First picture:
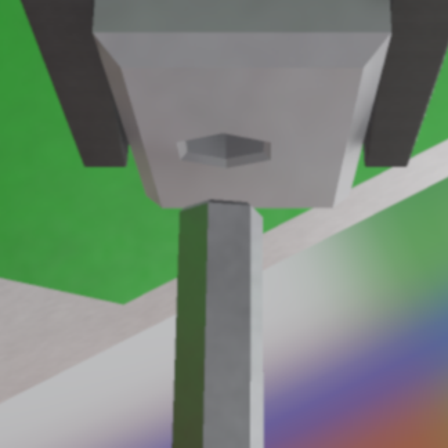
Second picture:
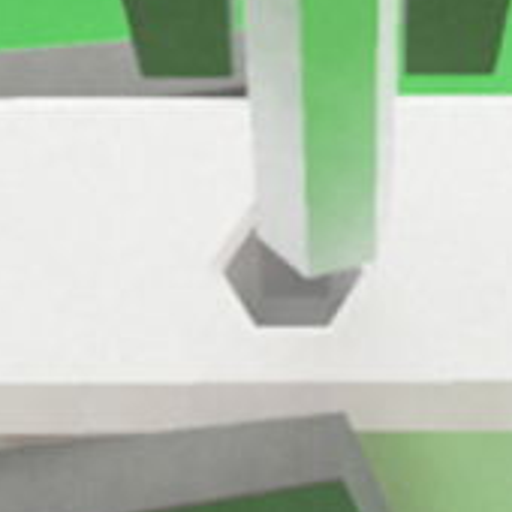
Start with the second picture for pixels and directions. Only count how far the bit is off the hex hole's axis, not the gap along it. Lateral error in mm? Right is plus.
2.1 mm
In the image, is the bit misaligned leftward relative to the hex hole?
No
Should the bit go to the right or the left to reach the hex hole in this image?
The left
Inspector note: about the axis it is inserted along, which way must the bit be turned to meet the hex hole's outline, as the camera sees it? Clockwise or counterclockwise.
clockwise
